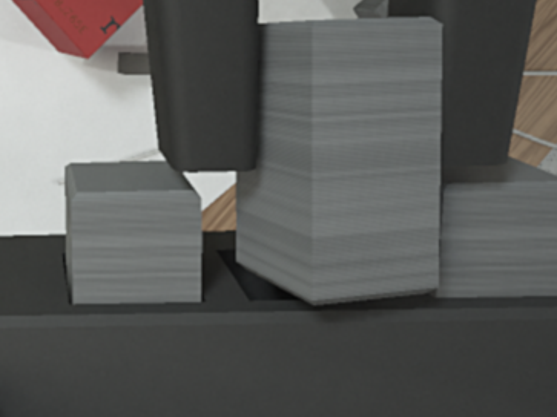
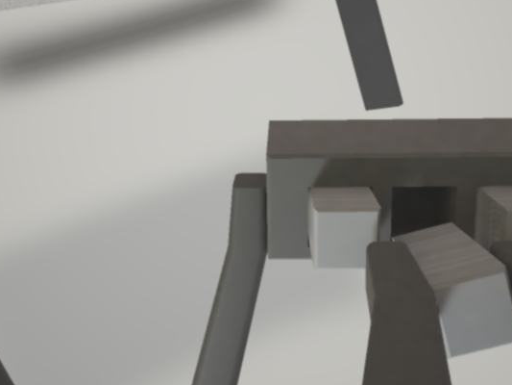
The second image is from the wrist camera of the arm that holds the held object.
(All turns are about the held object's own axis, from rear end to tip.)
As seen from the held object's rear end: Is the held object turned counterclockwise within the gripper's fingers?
Yes

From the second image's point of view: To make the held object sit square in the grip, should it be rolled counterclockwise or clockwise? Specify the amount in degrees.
Clockwise, 14°
